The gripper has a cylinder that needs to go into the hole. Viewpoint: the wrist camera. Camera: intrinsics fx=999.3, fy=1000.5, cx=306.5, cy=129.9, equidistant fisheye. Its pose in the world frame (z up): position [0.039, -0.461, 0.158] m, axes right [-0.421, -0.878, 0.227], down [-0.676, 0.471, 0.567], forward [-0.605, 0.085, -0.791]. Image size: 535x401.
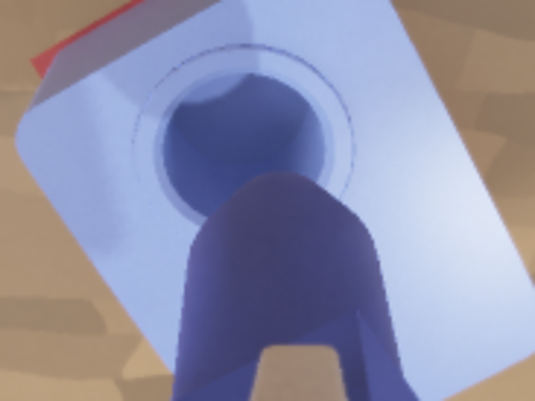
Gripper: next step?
Swing the cylinder's rear end 3° to the right and 3° toward the viewer, pivoting on its tip. Move the cylinder 3.8 mm to the left. Then slide it straight in.

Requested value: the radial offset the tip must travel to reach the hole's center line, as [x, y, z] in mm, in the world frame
[1.5, 3.5, -0.5]

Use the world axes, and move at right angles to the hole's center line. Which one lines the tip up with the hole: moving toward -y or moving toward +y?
+y

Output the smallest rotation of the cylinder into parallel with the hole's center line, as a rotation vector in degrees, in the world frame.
[4, 1, -1]

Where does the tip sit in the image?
(280, 218)

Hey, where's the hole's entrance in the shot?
(244, 154)

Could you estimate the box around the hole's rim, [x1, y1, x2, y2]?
[162, 76, 326, 228]

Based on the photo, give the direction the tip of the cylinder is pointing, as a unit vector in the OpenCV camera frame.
[-0.04, -0.39, 0.92]

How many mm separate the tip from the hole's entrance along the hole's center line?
23.1 mm

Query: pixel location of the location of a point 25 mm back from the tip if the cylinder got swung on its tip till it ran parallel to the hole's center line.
(297, 319)

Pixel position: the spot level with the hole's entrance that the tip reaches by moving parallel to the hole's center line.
(270, 152)
